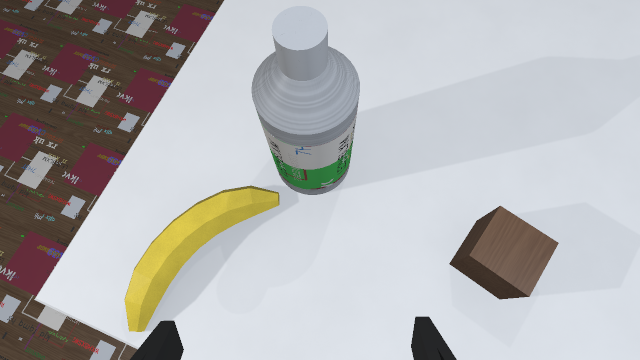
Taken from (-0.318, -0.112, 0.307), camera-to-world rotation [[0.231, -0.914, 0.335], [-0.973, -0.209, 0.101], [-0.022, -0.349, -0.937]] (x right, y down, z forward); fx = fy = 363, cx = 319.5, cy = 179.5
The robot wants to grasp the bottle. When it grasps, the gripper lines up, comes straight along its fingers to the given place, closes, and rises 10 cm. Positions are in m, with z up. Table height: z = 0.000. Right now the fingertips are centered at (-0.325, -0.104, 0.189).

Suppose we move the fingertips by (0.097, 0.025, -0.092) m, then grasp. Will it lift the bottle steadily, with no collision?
No.

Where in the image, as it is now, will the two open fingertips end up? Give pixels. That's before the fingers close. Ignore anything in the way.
(253, 155) and (363, 153)

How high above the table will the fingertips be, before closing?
0.097 m
